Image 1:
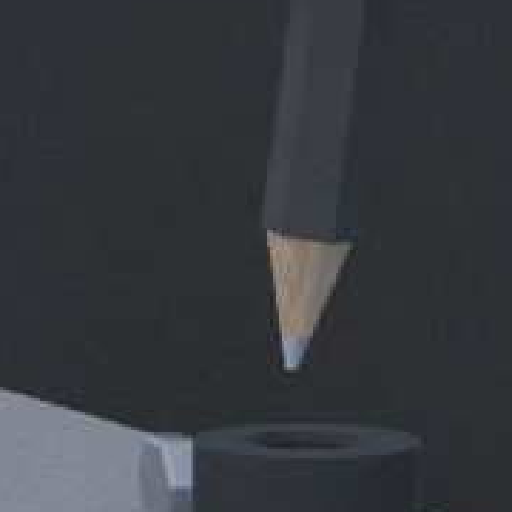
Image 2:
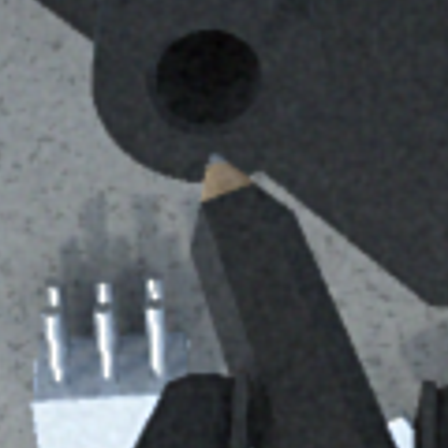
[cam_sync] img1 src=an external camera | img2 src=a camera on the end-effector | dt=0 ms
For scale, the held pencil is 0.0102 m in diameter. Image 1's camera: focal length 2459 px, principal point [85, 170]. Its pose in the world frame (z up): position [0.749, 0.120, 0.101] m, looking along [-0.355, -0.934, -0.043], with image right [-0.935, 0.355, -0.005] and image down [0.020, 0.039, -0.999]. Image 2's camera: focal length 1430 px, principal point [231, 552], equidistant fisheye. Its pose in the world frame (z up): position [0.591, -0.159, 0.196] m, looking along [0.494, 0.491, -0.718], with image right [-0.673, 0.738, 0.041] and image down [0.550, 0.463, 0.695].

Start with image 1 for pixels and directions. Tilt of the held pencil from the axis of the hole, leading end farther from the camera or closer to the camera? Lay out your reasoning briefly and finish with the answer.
If it were straight, the held pencil would be seen about 83° from end-on
It's seen about 80° from end-on
Its back end leans 83 - 80 = 3° closer to the camera, so its leading end points farther from the camera
Answer: Farther
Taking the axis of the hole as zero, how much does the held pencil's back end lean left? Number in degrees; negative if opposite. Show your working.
Leading end at [291, 369]
30 mm back along its center line: [330, 82]
If it were straight, that would be at [290, 79]
The difference has a component of 40.0 px right
At about 9.78 px/mm, that's 40.0 / 9.78 = 4.1 mm
Its back end leans asin(4.1 / 30) = 8° that way, so its leading end points left
Answer: -8
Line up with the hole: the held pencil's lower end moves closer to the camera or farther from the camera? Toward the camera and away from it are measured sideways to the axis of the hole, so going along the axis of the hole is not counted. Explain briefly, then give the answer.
Image 1: leading end at [291, 369], hole at [305, 440]
Image 2: leading end at [214, 159], hole at [209, 82]
Let g be the gap along the axis, d the offset away from image 1's camera, and s the offset to the right in image 1
s ≈ -1.5 mm
In image 1 it looks 7.3 mm out along the axis: 0.99 g + 0.15 d = 7.3
In image 2 it looks 7.7 mm out along the axis: 0.43 g - 0.86 d - 0.29 s = 7.7
Solving: g = 8.0 mm, d = -4.4 mm
Answer: Farther
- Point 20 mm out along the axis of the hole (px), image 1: [305, 251]
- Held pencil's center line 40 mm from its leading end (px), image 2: [306, 401]
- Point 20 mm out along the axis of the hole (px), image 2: [215, 175]
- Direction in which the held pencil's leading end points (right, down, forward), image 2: [-0.19, -0.68, 0.71]
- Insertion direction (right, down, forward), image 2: [-0.04, -0.70, 0.72]
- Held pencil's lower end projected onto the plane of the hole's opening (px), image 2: [211, 122]
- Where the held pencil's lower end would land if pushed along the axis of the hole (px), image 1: [291, 446]
